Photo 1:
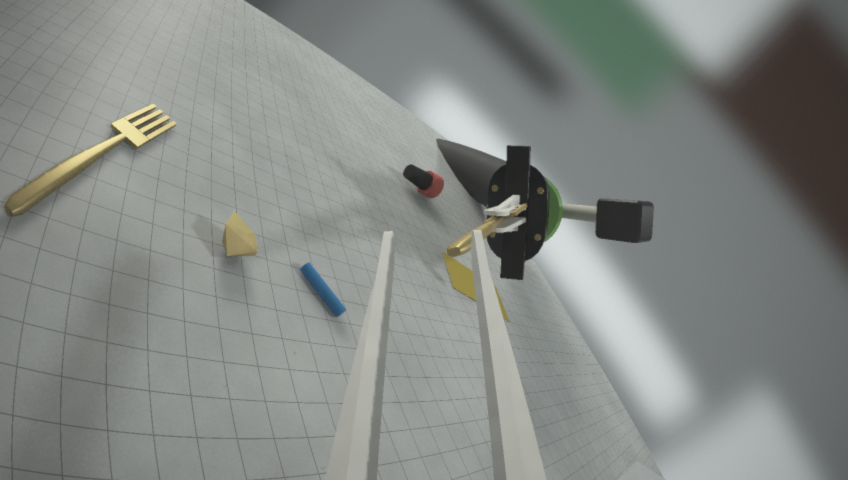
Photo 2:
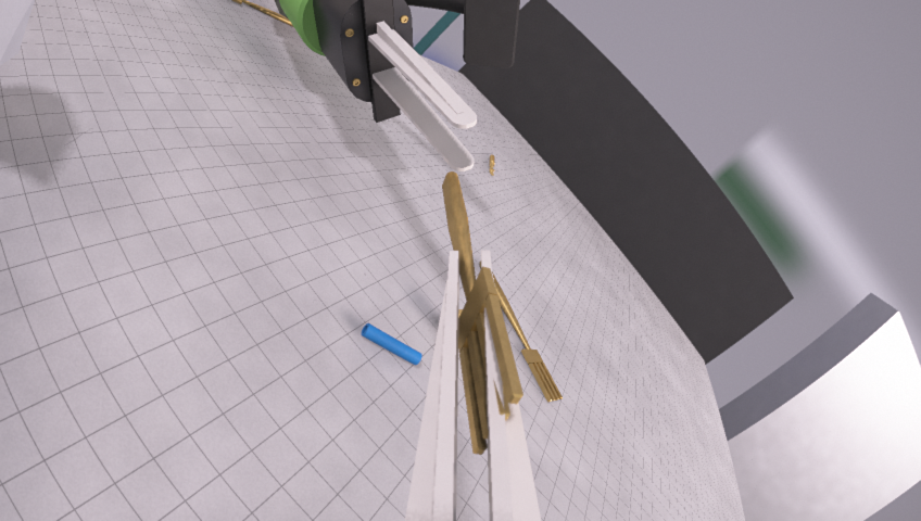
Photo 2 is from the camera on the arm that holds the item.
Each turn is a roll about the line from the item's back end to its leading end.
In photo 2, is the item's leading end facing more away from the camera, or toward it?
Away
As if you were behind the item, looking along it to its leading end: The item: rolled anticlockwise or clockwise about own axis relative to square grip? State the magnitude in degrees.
Clockwise, 21 deg
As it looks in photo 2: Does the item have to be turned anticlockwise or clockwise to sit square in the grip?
Anticlockwise
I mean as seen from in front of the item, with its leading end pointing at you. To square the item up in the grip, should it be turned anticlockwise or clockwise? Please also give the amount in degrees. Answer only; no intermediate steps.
Clockwise, 21 deg
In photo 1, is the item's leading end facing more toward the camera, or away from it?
Toward
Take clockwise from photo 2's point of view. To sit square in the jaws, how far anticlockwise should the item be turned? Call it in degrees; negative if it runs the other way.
+21
